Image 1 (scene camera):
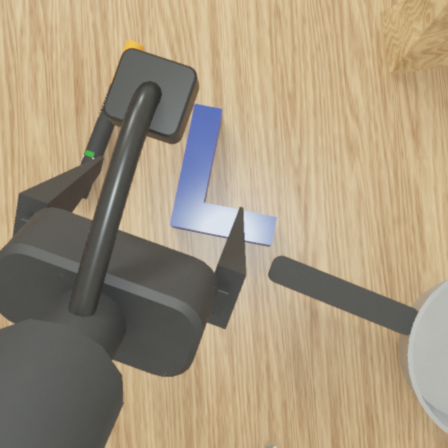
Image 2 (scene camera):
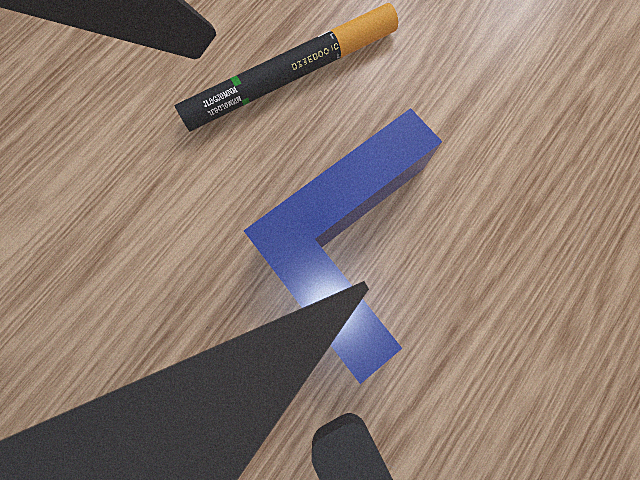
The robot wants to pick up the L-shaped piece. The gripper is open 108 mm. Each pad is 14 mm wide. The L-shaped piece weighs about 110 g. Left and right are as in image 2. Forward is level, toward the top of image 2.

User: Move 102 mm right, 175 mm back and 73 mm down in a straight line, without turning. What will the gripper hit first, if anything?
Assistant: The pan
